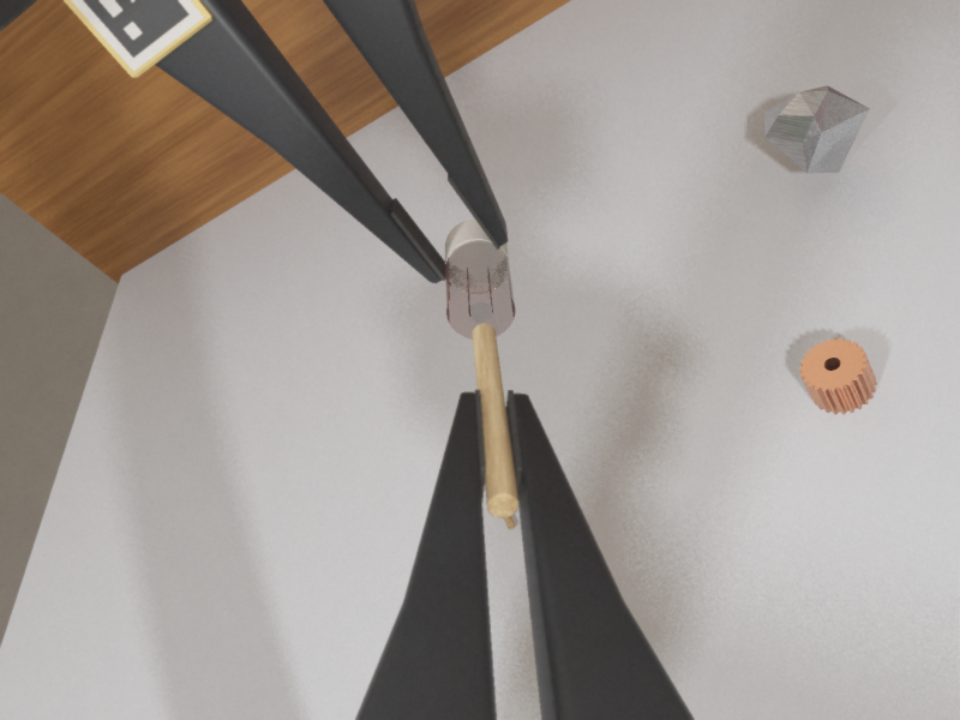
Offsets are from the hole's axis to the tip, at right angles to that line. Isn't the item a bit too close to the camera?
Yes
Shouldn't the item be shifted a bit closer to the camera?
No
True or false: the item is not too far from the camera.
True
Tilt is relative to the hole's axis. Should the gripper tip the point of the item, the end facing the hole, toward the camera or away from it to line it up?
Toward the camera
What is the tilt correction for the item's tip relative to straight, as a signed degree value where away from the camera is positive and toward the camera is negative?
-6.5°
